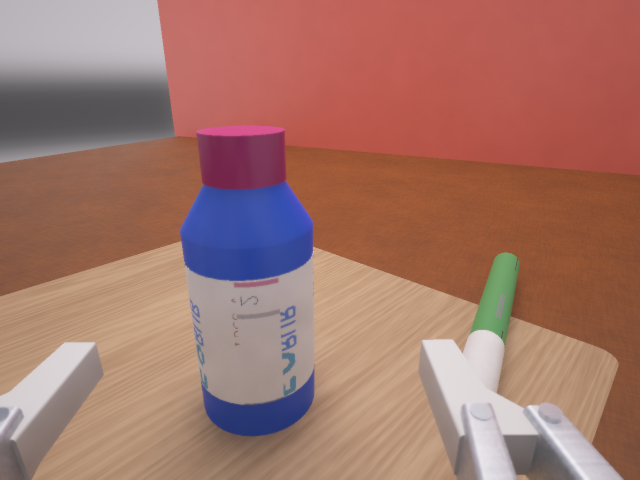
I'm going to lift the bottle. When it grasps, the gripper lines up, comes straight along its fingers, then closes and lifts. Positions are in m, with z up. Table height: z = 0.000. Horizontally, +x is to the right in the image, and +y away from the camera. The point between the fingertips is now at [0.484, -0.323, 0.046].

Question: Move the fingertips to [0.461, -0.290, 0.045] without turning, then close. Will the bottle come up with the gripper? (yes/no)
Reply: yes

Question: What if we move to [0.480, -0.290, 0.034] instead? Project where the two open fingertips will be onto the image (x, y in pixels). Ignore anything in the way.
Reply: [139, 331] and [385, 329]

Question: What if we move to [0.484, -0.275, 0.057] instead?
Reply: [156, 257] and [394, 256]

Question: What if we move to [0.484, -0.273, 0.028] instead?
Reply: [169, 318] and [388, 316]

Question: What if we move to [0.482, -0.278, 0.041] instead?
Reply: [153, 299] and [386, 297]

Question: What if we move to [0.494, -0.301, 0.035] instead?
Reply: [165, 346] and [430, 343]

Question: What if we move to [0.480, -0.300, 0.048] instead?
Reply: [119, 312] and [391, 310]
